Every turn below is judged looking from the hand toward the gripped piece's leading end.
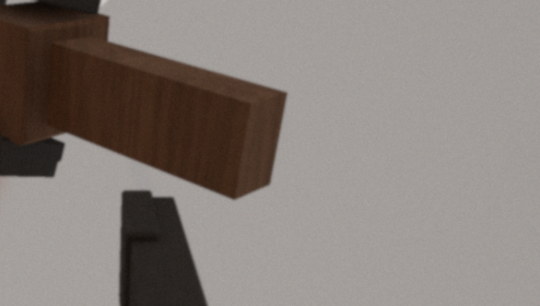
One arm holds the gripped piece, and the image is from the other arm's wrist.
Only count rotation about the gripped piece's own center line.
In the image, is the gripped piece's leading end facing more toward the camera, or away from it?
Toward

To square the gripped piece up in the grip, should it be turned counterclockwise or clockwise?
Counterclockwise

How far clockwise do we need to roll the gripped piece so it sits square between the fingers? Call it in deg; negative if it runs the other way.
-15
